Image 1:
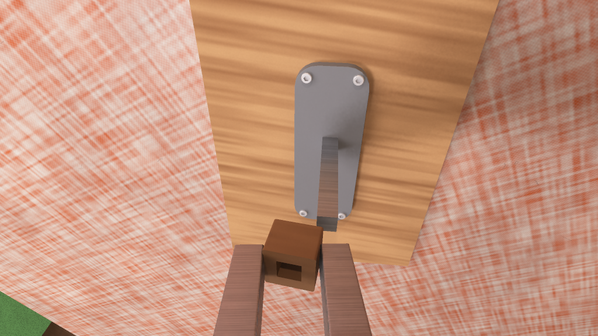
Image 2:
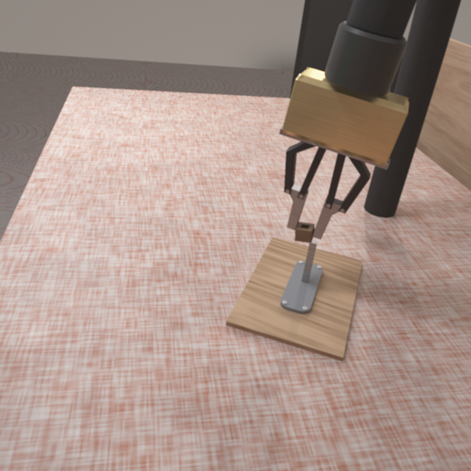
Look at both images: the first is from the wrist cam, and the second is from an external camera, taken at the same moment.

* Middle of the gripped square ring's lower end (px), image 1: (298,239)
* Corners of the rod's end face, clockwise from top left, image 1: (316,216), (338,217), (336,231), (316,230)
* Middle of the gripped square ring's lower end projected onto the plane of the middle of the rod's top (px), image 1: (299,230)
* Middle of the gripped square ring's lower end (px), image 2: (304,238)
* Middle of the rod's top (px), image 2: (313,241)
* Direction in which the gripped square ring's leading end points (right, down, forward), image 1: [0.22, -0.59, 0.77]
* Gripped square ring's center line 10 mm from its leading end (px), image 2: (304,230)

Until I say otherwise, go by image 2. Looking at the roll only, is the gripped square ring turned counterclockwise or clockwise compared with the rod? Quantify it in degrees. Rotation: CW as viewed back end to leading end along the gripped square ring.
0°
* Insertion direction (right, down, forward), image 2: [-0.10, 0.84, 0.53]
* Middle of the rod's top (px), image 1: (326,224)
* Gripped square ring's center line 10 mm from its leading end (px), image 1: (292,260)
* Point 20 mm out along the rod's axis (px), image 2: (317,226)

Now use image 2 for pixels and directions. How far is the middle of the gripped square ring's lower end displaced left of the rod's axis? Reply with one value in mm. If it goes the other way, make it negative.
10.6
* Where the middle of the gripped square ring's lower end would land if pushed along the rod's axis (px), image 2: (303,241)

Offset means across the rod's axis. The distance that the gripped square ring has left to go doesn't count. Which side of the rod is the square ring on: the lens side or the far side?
the lens side

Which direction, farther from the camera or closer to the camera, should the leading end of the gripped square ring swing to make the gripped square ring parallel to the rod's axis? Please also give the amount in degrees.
Farther, 1°
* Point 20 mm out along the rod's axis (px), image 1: (325,269)

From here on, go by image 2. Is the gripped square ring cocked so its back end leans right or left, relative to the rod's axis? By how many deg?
Left, 7°

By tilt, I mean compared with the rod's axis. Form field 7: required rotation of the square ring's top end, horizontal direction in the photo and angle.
Right, 7°
